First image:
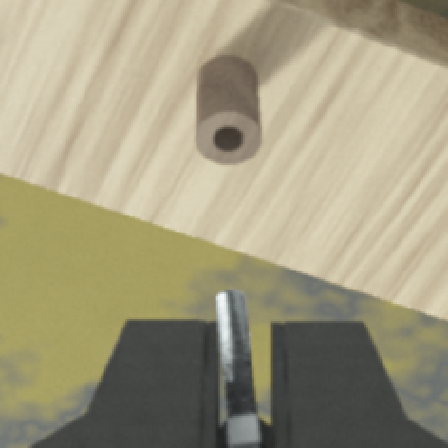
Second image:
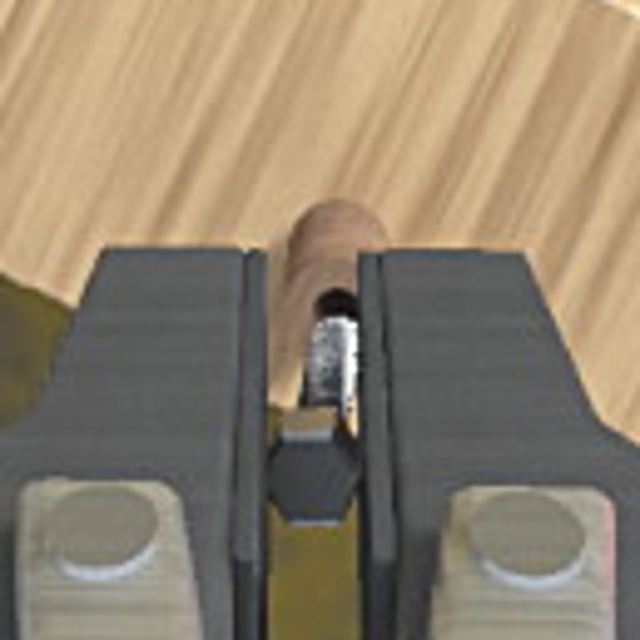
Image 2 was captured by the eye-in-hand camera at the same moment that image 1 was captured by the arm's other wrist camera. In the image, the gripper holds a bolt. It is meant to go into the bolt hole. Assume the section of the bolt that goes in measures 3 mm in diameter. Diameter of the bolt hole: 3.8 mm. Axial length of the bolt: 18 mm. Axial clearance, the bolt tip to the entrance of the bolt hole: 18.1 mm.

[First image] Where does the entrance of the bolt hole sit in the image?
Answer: (228, 139)
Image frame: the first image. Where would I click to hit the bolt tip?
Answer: (230, 297)
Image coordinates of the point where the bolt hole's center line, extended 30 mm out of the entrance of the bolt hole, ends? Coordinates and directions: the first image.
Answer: (232, 351)
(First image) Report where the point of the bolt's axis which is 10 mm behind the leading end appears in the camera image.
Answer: (239, 382)
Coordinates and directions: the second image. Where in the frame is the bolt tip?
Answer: (336, 341)
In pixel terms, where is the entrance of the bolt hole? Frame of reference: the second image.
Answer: (338, 314)
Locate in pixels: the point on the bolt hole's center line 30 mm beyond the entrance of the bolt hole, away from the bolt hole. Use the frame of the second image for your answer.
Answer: (335, 552)
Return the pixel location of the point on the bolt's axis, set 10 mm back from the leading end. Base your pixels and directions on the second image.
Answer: (323, 412)
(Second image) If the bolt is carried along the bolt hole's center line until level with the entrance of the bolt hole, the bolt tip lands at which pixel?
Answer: (338, 227)
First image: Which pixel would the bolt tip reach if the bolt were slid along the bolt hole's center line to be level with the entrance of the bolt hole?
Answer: (228, 179)
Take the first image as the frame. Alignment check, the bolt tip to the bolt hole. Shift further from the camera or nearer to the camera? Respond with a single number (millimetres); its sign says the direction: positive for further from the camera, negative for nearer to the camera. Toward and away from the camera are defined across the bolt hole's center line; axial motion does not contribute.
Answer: -6.1
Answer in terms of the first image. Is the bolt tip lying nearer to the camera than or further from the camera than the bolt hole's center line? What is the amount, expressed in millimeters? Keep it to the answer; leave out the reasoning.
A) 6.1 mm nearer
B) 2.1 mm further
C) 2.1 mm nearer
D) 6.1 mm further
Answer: D
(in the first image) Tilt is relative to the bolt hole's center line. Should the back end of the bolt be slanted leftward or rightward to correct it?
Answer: It should be slanted leftward.
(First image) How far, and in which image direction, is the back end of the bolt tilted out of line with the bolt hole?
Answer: 4° to the right
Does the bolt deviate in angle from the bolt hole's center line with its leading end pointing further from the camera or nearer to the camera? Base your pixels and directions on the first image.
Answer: Nearer
